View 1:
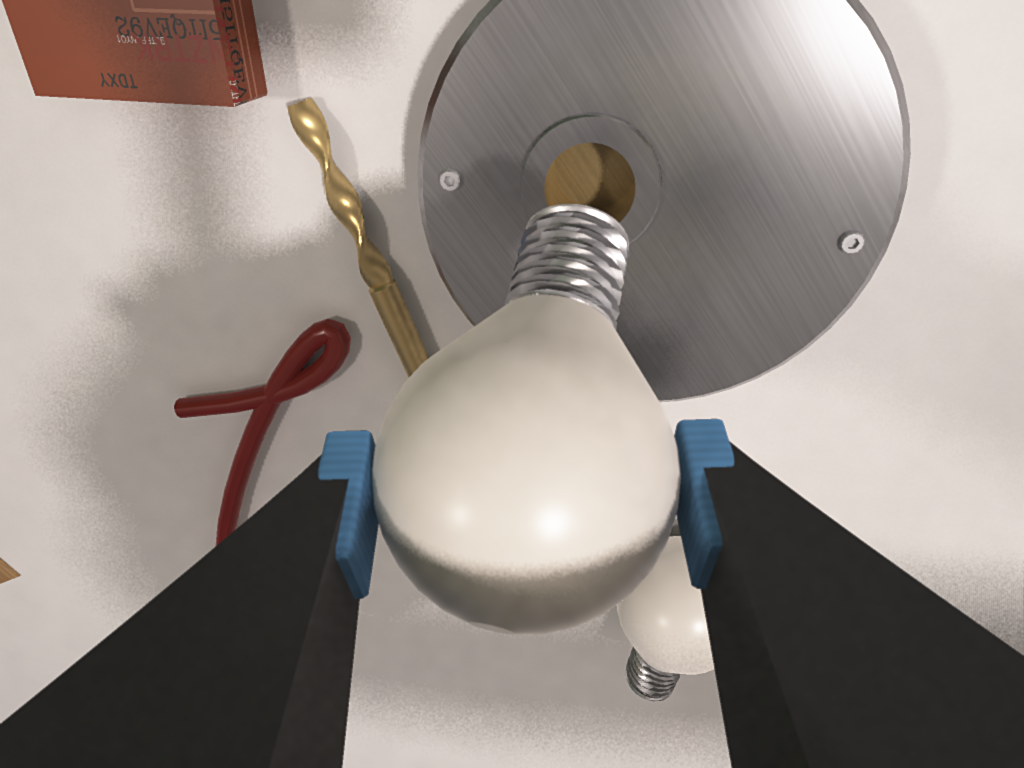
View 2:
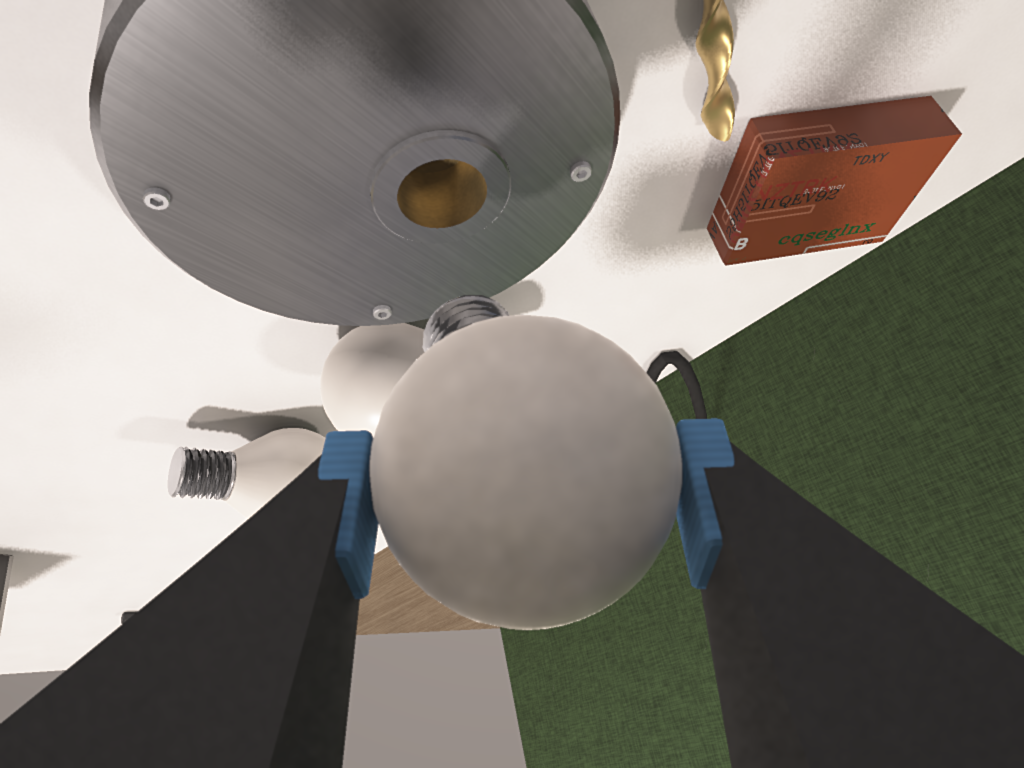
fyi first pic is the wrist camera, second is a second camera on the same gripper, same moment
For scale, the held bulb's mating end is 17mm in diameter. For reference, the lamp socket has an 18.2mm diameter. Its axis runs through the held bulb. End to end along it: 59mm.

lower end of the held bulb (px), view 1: (576, 239)
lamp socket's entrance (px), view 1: (589, 189)
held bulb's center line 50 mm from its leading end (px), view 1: (507, 554)
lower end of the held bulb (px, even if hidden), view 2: (468, 337)
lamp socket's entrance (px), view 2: (442, 195)
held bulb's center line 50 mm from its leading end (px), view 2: (548, 522)
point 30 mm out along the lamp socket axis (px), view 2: (468, 314)
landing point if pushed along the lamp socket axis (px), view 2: (440, 203)
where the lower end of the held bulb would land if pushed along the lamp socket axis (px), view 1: (593, 179)
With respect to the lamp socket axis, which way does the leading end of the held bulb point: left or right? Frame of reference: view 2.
left
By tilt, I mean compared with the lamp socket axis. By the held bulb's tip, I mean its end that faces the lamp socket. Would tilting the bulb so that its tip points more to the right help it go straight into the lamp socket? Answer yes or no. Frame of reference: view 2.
yes
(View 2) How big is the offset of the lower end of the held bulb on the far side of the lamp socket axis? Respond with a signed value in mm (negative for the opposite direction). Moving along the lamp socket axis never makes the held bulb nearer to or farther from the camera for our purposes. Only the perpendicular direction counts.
+2.0
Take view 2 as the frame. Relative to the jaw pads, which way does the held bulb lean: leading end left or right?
left
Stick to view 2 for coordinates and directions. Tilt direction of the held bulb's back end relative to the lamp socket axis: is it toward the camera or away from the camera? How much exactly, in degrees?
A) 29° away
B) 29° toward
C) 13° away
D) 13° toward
B
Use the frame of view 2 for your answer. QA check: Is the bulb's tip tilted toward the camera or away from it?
The tip is tilted 29° away from the camera.
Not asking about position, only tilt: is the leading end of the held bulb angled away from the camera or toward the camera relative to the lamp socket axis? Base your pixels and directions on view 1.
toward
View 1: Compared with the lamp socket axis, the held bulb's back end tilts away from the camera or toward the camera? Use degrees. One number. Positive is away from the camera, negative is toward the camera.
+29
